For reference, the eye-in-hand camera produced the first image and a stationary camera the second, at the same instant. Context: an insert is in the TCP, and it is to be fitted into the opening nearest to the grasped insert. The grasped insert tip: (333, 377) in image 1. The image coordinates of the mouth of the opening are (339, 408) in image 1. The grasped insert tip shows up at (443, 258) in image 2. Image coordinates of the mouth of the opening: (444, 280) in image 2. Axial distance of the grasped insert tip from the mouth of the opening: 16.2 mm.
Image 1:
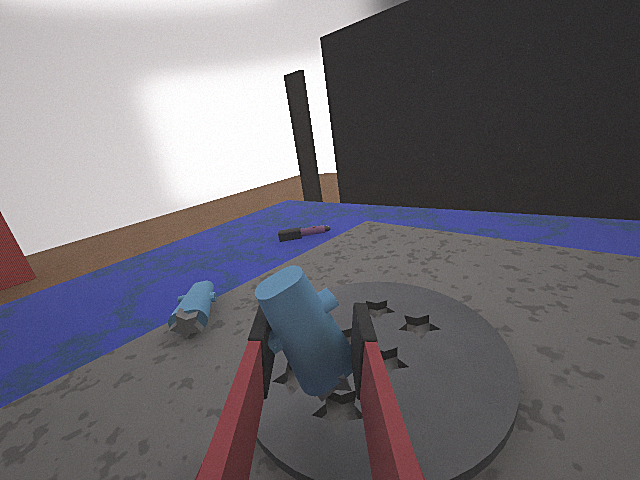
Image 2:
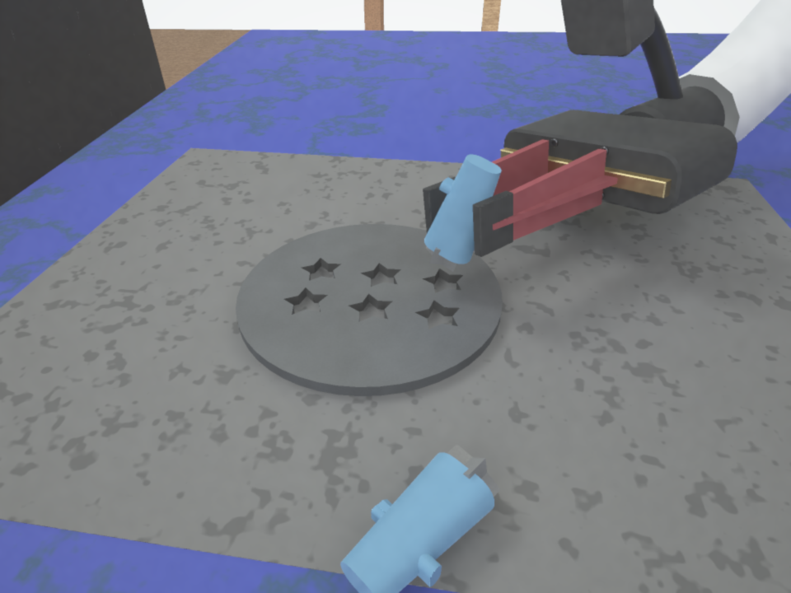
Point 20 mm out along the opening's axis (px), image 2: (446, 250)
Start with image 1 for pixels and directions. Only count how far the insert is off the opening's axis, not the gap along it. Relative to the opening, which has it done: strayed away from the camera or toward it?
away
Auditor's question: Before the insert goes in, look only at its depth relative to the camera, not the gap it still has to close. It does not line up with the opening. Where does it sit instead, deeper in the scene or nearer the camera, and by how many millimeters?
Deeper in the scene, 2.3 mm
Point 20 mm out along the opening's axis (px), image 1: (333, 374)
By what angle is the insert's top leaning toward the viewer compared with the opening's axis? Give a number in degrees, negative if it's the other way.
10
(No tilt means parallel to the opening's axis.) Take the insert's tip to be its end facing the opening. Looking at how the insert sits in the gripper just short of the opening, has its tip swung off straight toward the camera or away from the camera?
Its tip has swung 10° away from the camera.
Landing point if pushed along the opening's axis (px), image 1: (337, 404)
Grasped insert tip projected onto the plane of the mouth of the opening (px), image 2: (441, 282)
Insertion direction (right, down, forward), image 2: [0.01, 0.79, 0.61]
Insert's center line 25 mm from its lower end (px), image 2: (459, 220)
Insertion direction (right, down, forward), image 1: [0.14, 0.93, 0.35]
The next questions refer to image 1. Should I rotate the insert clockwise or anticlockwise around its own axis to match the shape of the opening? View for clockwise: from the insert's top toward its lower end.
Anticlockwise
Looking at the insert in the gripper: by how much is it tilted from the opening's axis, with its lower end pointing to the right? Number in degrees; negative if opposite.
13
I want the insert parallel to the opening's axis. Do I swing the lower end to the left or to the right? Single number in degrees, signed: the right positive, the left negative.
-13
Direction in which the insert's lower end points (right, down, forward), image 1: [0.34, 0.80, 0.50]
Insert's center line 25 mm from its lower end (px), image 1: (312, 341)
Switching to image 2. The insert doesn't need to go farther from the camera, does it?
Yes, it does.
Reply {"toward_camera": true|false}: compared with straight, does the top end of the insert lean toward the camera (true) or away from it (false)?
{"toward_camera": true}
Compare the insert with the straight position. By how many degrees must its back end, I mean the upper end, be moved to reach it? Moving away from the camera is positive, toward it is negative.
+2°
